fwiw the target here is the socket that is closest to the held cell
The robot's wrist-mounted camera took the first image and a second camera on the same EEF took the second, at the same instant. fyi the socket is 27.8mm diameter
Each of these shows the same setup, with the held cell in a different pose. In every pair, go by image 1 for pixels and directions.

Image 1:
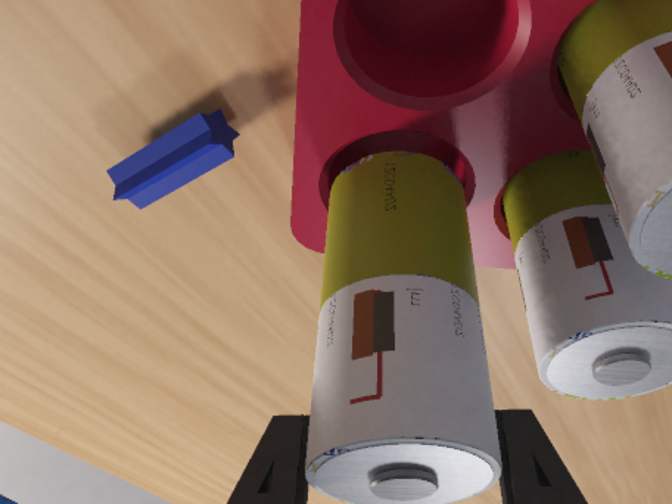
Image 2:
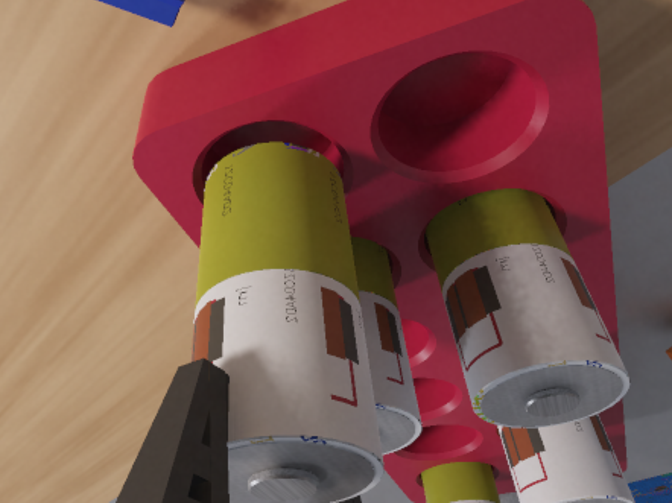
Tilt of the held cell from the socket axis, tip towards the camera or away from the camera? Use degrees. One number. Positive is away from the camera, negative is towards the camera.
0
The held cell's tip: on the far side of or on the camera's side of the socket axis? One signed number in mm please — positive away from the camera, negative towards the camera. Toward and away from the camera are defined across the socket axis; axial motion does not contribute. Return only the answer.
-0.2

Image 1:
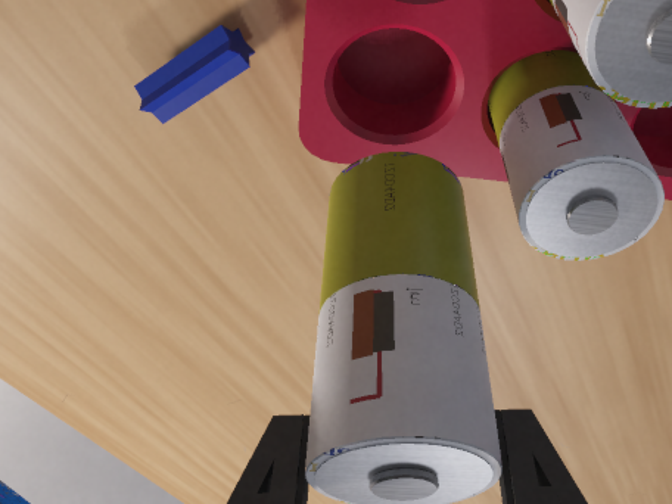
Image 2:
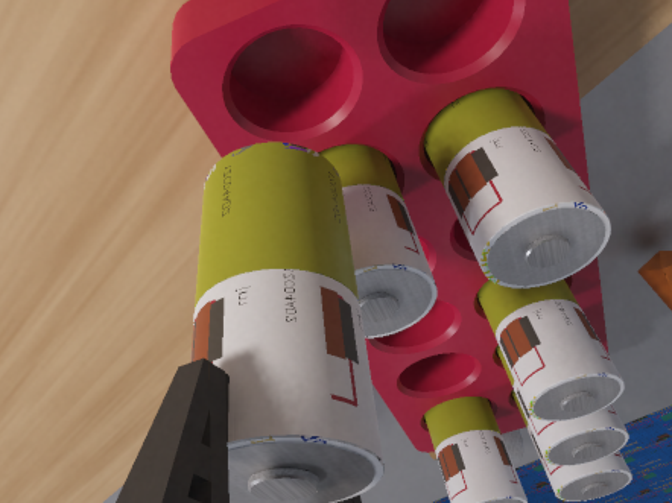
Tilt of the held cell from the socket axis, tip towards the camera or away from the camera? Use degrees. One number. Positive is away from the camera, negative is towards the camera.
-5
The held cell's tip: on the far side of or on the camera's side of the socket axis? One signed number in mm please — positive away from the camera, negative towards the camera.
8.6

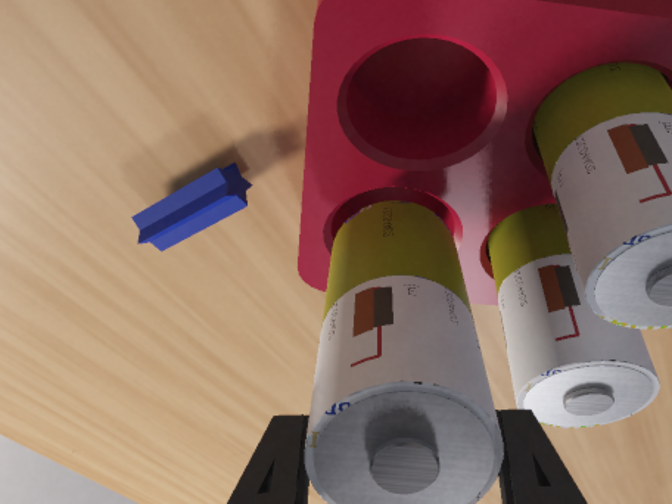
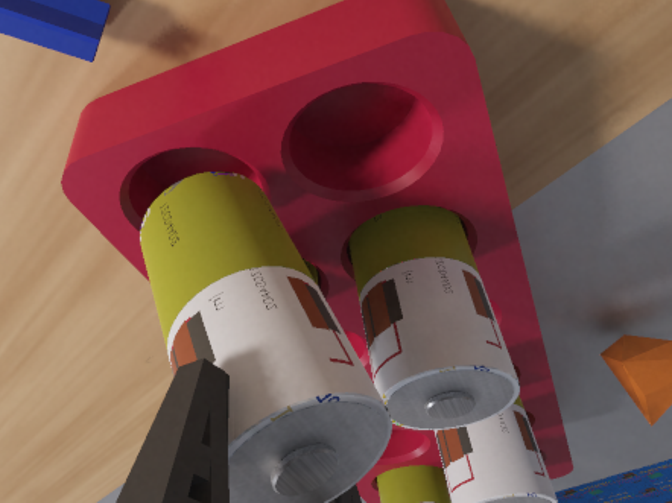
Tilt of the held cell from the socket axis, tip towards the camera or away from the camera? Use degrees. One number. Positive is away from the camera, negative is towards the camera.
19
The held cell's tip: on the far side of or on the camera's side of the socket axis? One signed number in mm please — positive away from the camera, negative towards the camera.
-2.9

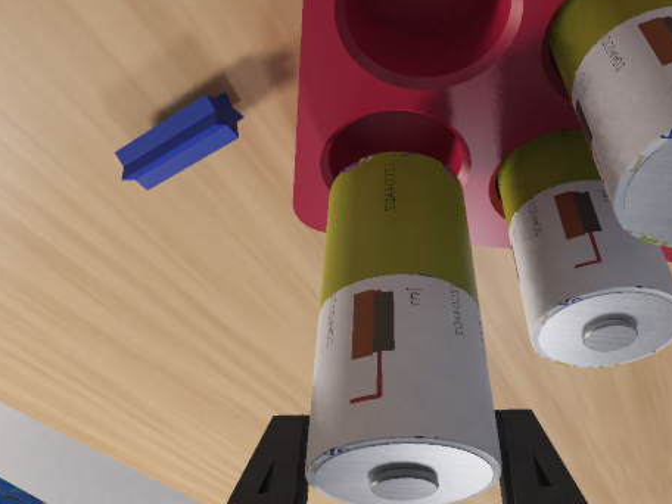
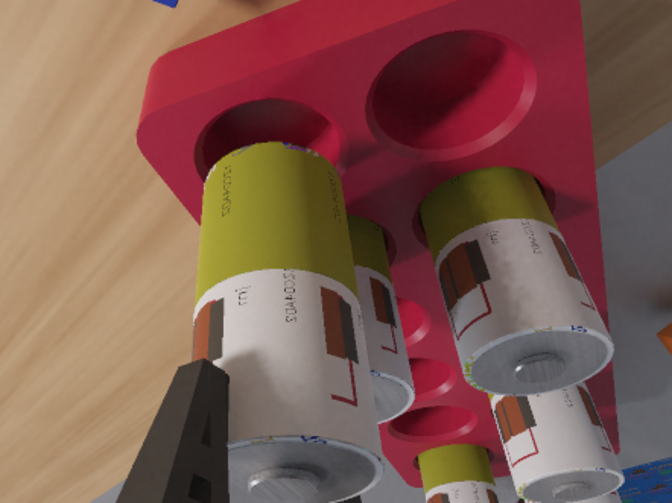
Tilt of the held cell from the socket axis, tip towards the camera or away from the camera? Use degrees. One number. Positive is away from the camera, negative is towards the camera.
0
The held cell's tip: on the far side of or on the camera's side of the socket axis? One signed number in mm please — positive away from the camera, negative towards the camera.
0.0
